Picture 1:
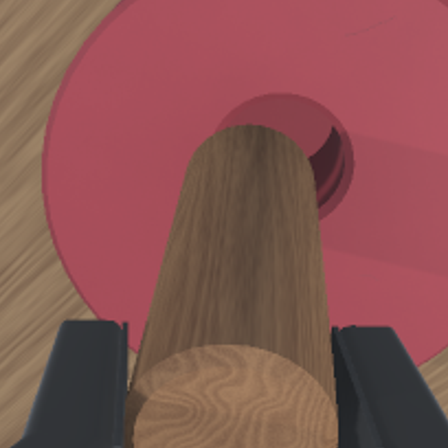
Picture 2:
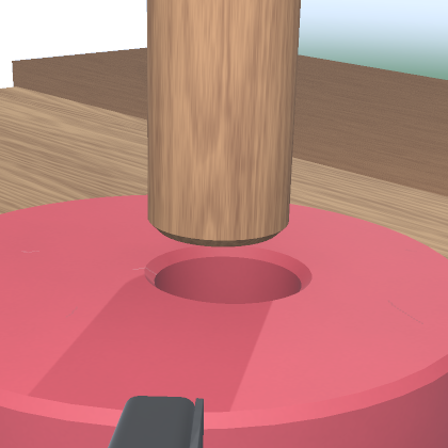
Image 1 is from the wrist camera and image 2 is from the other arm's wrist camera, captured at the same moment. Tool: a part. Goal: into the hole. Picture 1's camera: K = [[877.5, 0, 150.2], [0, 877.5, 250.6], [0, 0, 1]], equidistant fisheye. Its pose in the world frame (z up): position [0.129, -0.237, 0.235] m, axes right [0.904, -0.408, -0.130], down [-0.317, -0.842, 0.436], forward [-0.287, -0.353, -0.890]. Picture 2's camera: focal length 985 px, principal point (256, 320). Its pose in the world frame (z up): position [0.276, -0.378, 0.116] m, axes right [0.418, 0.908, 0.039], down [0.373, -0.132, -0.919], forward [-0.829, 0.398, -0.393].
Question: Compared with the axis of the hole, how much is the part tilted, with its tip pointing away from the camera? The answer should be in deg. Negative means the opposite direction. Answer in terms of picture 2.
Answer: 0

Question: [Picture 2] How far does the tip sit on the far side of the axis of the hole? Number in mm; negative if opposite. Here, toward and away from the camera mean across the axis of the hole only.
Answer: 6.9
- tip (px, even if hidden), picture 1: (249, 183)
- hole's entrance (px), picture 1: (280, 164)
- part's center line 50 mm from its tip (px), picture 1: (241, 290)
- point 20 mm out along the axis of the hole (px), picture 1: (281, 197)
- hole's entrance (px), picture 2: (228, 272)
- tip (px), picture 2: (218, 227)
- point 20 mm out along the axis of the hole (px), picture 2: (231, 175)
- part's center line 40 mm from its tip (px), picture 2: (223, 25)
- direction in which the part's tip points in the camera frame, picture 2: [-0.04, 0.92, 0.39]
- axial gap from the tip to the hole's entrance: 7.2 mm
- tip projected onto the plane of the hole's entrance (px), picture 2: (217, 260)
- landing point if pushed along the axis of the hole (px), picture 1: (250, 172)

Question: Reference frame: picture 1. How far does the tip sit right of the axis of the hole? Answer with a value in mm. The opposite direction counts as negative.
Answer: -6.9

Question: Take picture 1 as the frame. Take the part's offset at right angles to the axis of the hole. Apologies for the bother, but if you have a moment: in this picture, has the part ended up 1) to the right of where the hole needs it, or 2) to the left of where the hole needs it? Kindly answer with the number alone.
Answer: 2
